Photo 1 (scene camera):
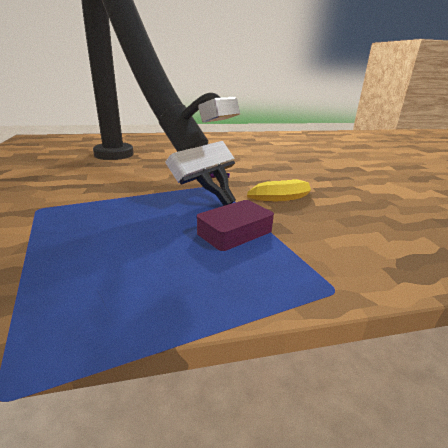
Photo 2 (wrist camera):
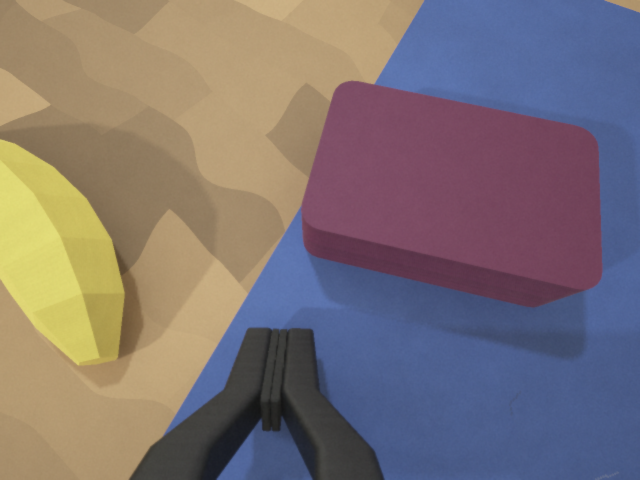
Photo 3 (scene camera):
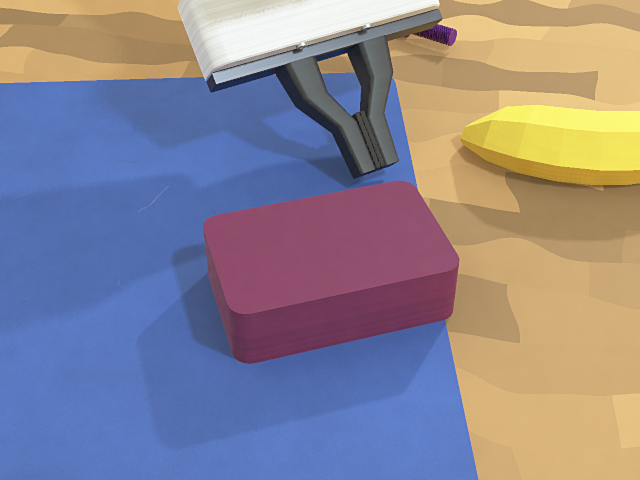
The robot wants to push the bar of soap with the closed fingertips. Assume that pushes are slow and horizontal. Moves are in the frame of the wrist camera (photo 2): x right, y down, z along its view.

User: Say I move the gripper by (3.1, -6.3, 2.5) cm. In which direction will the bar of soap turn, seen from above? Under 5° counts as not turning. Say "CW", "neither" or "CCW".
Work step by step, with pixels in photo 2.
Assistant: The push goes from (280, 342) to (369, 159).
In photo 2, it goes mostly up.
The center of mass is at (442, 193). Projected to the push's height, it's at (438, 200).
The push's line passes left of the center of mass.
Pushing up, left of the center of mass, turns it clockwise.
Answer: CW
